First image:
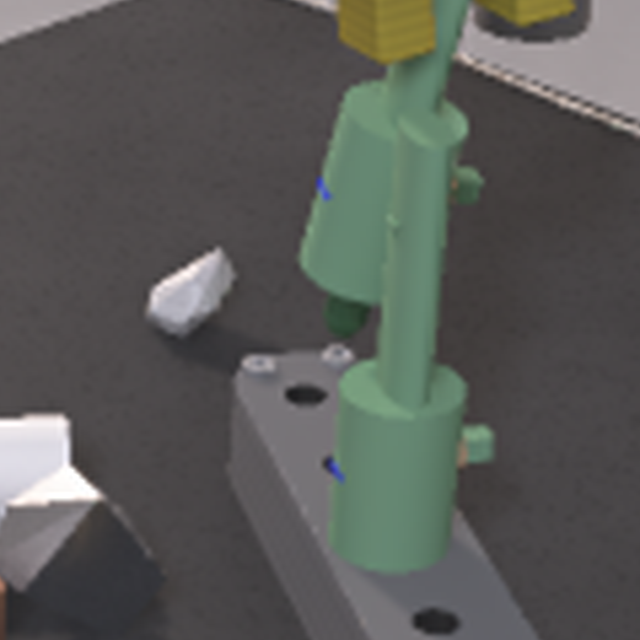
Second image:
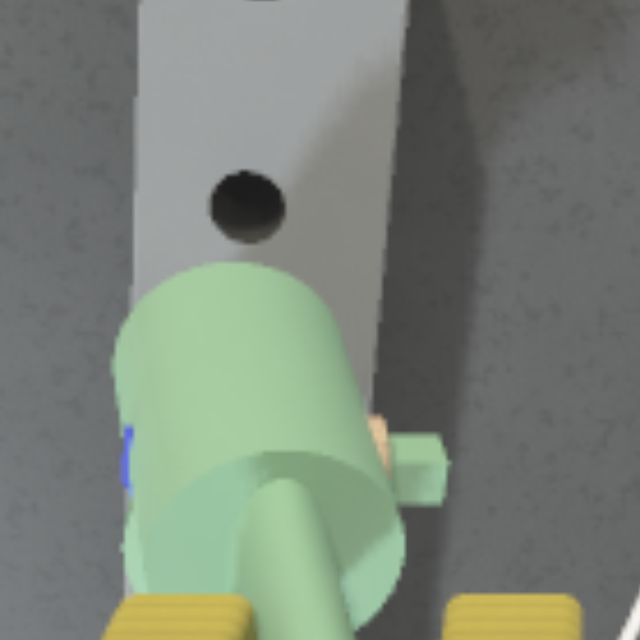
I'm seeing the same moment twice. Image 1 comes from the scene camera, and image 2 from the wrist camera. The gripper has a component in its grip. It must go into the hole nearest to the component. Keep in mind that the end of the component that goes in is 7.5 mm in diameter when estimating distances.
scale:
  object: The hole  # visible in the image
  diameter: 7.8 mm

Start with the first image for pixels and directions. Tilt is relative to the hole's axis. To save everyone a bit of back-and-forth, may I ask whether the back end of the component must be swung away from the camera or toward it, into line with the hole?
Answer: Away

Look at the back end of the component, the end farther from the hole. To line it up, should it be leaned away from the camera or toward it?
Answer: Away

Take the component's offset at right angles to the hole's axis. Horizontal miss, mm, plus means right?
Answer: -2 mm

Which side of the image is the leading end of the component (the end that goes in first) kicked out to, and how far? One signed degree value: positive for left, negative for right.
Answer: 10.8°
